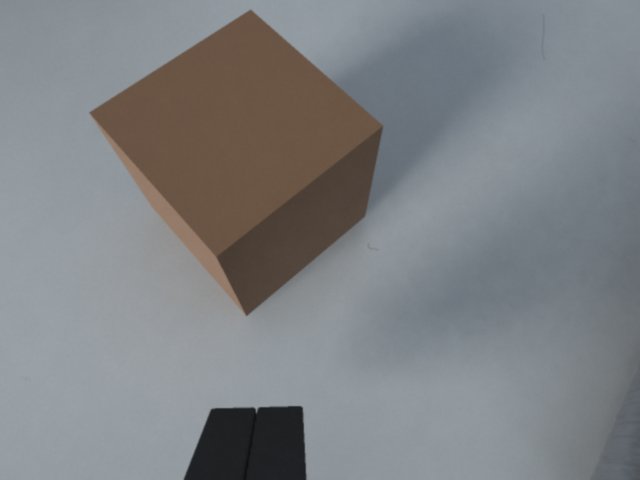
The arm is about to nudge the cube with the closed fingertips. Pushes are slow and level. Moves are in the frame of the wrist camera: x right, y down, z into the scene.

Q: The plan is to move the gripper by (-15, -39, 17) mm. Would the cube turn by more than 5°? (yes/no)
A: yes
